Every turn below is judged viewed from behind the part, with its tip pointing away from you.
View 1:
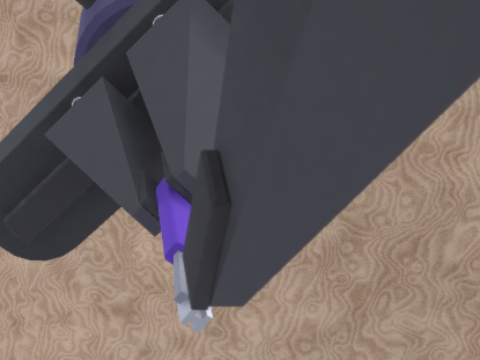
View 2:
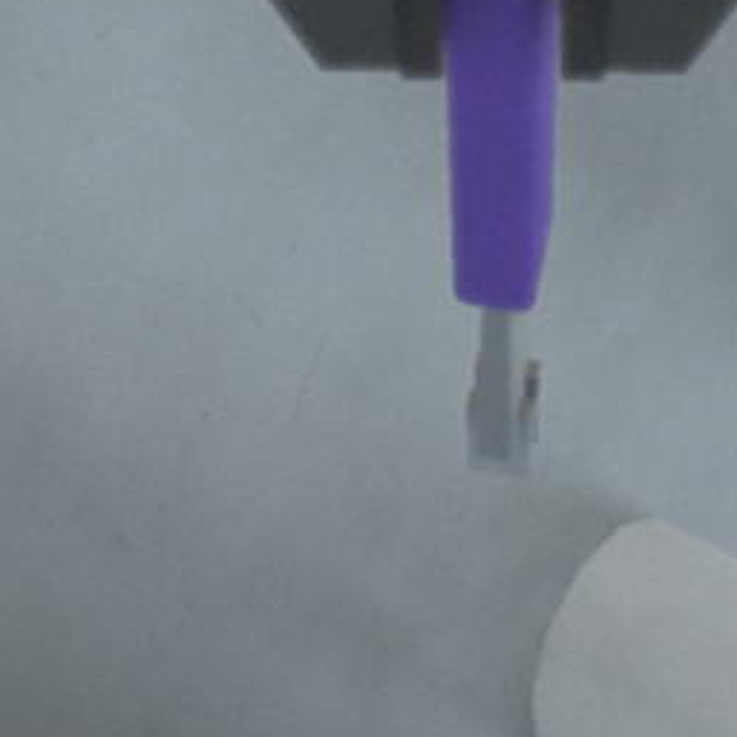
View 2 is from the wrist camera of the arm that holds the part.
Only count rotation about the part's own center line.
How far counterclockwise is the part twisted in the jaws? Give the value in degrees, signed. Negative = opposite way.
-10
